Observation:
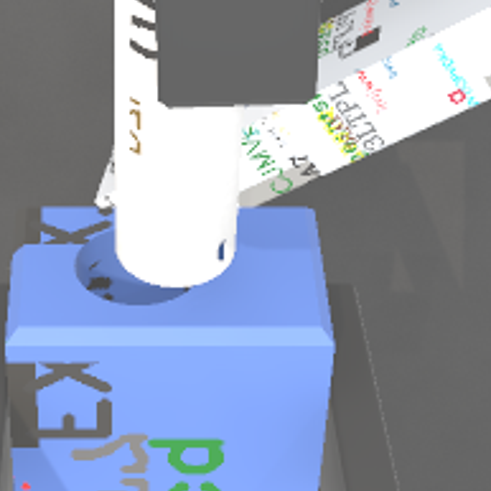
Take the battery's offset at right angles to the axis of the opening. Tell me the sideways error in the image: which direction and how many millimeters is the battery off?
Right, 3.2 mm
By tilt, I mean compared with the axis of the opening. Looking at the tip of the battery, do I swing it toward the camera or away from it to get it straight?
Toward
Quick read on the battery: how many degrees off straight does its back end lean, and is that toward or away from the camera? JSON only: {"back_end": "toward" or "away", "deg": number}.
{"back_end": "toward", "deg": 5}
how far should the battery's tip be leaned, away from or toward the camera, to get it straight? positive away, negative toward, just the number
-5°
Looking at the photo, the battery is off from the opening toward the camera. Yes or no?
No
